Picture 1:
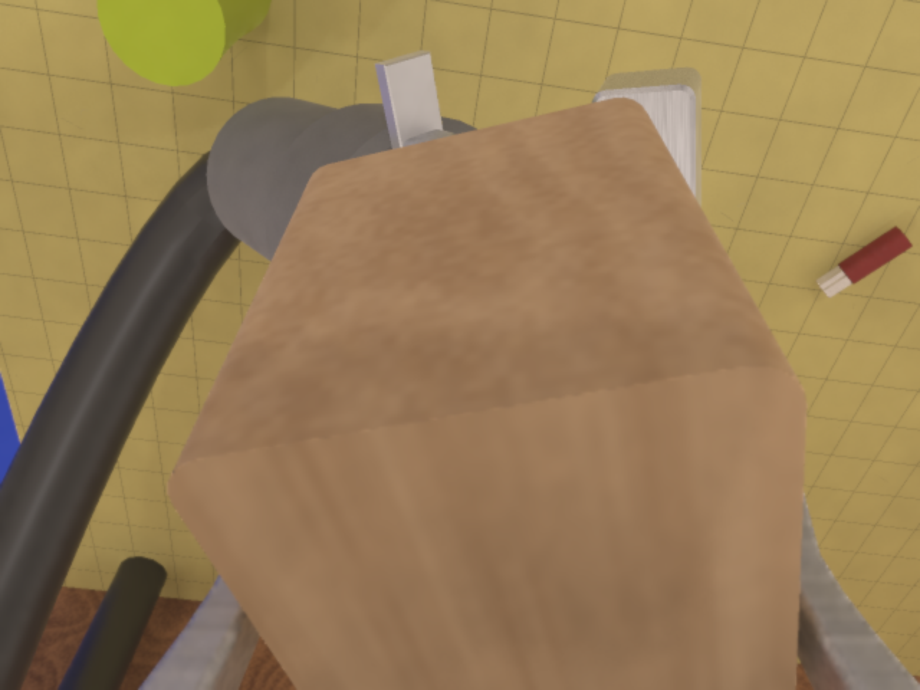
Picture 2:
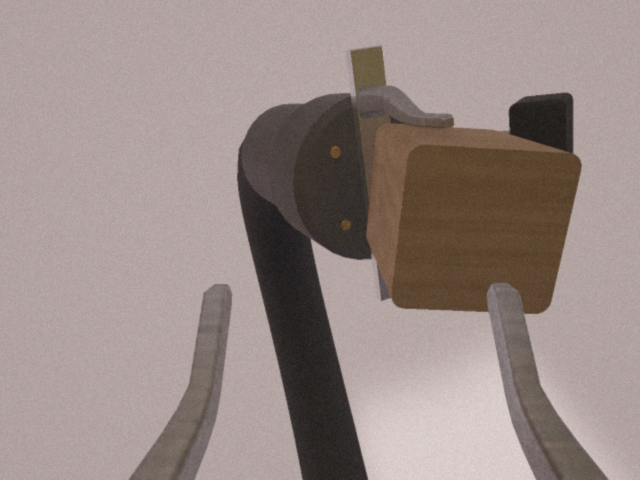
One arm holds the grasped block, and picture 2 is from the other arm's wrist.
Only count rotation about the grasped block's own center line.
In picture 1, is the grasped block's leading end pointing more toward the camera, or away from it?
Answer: Away
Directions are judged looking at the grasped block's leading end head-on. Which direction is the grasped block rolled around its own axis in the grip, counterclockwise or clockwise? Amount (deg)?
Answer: Clockwise, 12°
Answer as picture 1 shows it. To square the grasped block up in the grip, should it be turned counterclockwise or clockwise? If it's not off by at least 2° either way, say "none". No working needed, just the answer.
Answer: Clockwise
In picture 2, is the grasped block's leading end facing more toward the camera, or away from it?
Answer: Toward
